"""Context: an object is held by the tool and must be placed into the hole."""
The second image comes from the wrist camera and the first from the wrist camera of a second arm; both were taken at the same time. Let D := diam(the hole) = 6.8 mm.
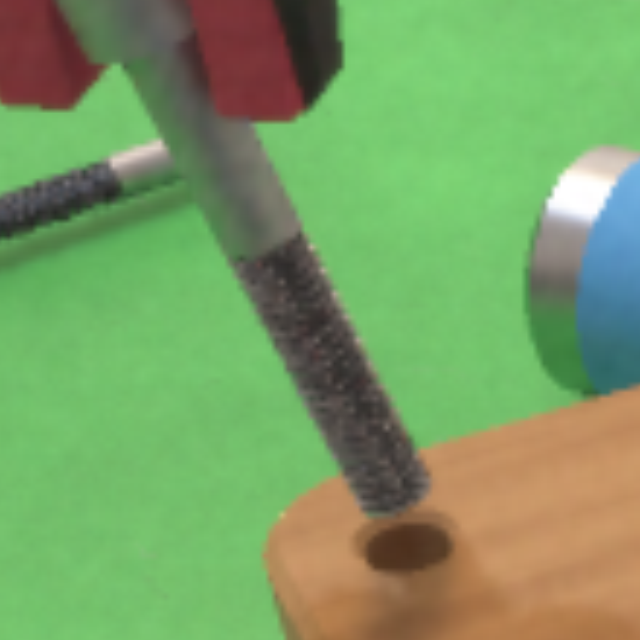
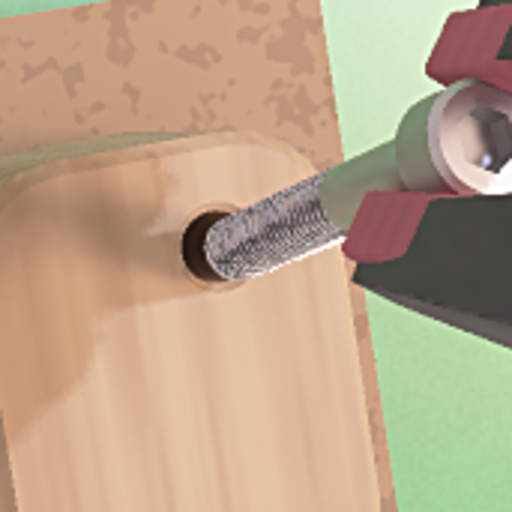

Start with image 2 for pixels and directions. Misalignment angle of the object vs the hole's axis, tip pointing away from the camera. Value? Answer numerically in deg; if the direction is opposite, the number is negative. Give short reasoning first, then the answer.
Tip at (233, 249)
30 mm back along its center line: (401, 176)
If it were straight, that would be at (367, 270)
The difference has a component of 25.7 px away from the camera
At about 12.02 px/mm, that's 25.7 / 12.02 = 2.1 mm
Its rear end leans asin(2.1 / 30) = 4° that way, so its tip points towards the camera
Answer: -4

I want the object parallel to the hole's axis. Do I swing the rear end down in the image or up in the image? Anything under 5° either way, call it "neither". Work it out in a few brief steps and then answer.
Tip at (233, 249)
30 mm back along its center line: (401, 176)
If it were straight, that would be at (367, 270)
The difference has a component of 99.0 px up in the image
At about 13.04 px/mm, that's 99.0 / 13.04 = 7.6 mm
Its rear end leans asin(7.6 / 30) = 15° that way, so its tip points down in the image
Answer: Down
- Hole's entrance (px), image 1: (406, 539)
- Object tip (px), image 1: (397, 496)
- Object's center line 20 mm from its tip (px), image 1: (274, 261)
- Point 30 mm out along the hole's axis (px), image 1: (329, 174)
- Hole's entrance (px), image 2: (218, 247)
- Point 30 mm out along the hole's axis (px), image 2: (346, 267)
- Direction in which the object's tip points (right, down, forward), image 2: [-0.37, 0.20, 0.91]
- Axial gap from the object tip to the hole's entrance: 3.9 mm
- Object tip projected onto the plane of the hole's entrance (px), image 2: (218, 247)
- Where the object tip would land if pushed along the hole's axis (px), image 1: (406, 539)

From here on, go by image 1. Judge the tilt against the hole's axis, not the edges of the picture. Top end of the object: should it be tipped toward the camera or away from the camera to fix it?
toward
